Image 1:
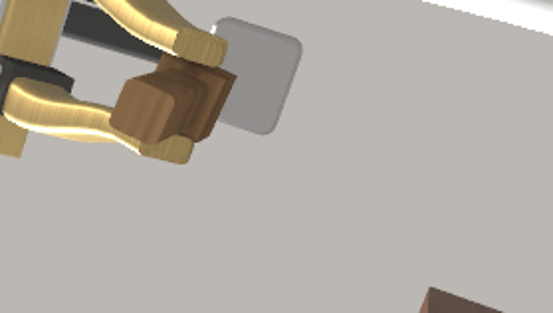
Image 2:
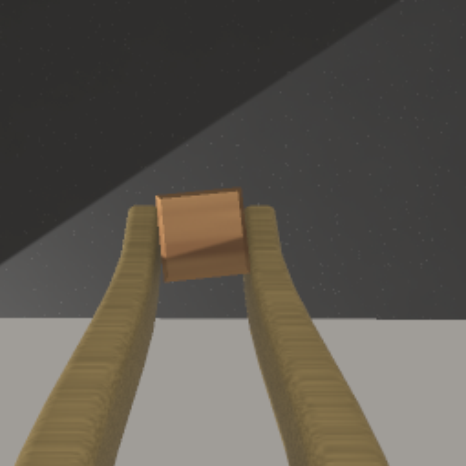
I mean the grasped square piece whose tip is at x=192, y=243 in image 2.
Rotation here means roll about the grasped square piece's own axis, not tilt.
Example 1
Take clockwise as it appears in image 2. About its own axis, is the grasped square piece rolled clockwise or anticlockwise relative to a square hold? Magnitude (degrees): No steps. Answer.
6 deg anticlockwise
